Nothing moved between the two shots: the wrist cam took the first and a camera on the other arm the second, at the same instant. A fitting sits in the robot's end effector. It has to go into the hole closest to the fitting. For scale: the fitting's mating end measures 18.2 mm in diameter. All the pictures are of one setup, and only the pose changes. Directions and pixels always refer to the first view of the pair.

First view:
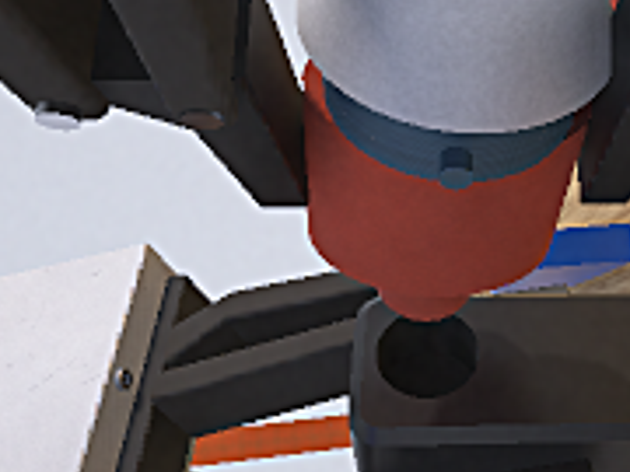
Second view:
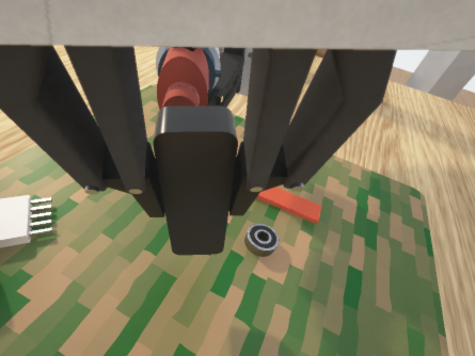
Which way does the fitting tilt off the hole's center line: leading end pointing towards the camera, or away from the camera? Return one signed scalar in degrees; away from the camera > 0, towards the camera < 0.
3
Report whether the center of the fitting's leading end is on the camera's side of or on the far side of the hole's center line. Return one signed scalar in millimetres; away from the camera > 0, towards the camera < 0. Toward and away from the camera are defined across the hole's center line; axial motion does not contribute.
6.0
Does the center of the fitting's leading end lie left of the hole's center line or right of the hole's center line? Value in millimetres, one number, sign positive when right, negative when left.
-0.2
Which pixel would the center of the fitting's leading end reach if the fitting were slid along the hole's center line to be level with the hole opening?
(425, 325)
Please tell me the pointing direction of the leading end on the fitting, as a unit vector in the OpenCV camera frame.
[-0.13, 0.65, 0.75]

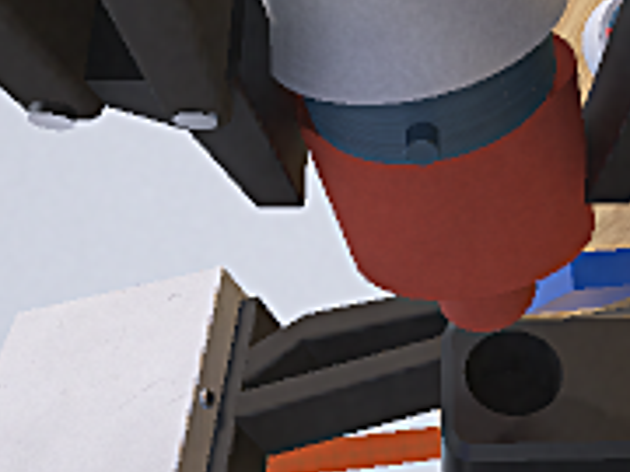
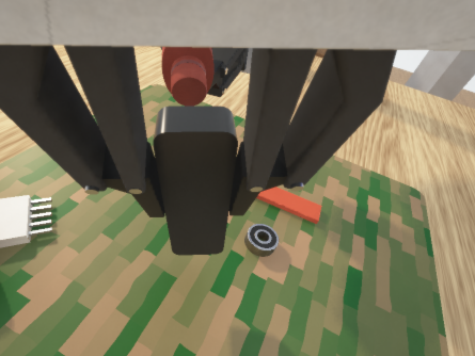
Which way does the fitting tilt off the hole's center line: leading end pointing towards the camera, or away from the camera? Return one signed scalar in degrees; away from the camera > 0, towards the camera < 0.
-1
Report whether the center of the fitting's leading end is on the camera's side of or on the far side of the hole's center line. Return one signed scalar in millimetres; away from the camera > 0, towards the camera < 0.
0.6
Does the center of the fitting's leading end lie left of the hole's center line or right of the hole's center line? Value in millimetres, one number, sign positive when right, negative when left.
-6.1
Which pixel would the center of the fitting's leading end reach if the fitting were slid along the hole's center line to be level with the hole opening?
(484, 366)
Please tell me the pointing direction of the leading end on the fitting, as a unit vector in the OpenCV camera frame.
[0.16, 0.72, 0.68]

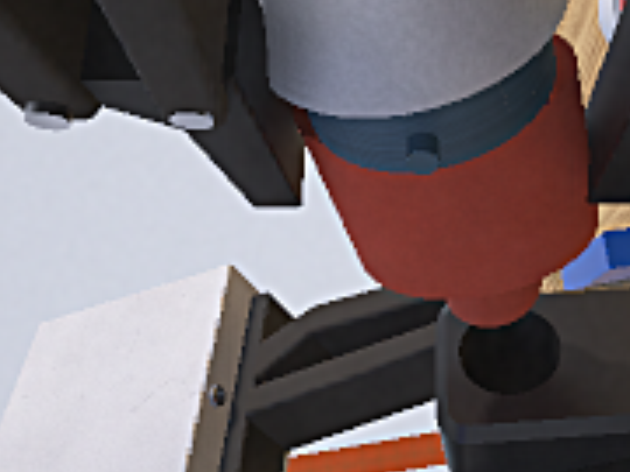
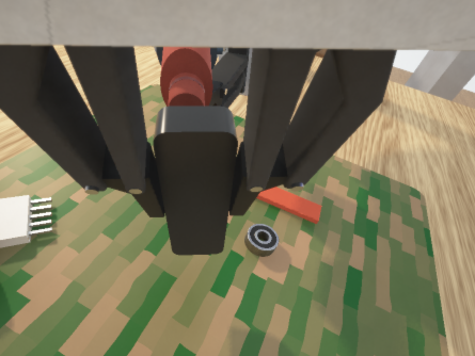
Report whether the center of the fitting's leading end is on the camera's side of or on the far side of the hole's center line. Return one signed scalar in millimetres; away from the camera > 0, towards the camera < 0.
2.8
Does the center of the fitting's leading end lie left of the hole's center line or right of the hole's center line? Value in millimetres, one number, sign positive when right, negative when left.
-1.8
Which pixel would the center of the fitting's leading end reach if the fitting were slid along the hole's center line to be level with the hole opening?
(499, 338)
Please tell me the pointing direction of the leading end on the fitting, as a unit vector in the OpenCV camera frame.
[0.18, 0.69, 0.70]

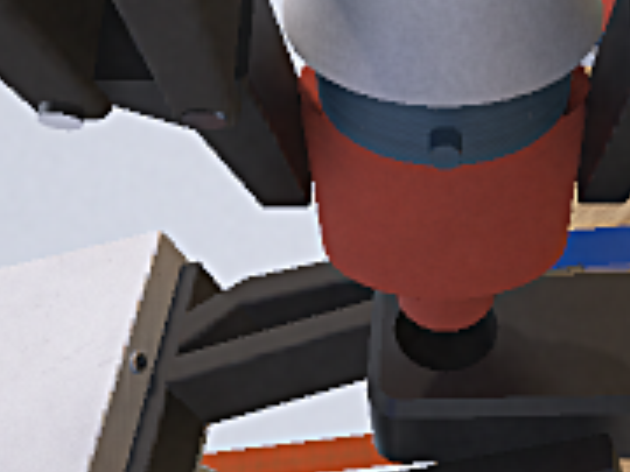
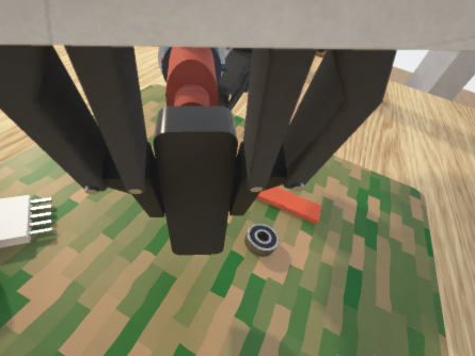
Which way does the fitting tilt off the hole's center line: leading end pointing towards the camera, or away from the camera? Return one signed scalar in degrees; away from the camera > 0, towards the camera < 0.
0
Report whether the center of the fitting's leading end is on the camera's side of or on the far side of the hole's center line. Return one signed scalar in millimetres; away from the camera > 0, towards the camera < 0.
0.0
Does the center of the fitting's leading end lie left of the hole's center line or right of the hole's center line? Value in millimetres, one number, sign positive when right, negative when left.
0.0
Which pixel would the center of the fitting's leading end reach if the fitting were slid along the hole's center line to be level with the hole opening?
(446, 326)
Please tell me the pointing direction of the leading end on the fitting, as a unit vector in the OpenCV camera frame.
[-0.03, 0.71, 0.70]

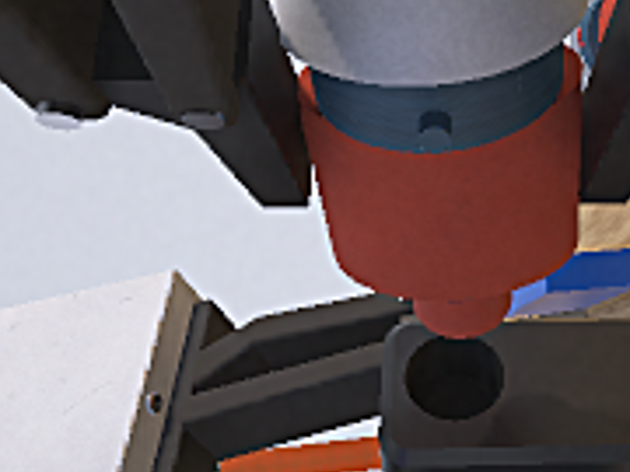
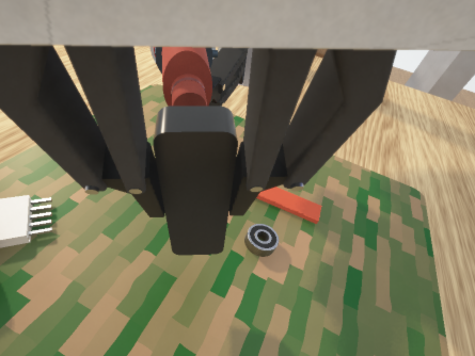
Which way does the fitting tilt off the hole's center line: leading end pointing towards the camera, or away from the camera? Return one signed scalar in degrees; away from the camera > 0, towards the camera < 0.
-4
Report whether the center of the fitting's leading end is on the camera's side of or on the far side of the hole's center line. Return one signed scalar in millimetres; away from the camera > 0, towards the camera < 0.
1.3
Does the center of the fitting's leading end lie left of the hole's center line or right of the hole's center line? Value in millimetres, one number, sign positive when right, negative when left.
1.4
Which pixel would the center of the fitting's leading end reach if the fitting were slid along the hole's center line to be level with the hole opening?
(461, 369)
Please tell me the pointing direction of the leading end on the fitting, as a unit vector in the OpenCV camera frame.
[0.05, 0.76, 0.65]
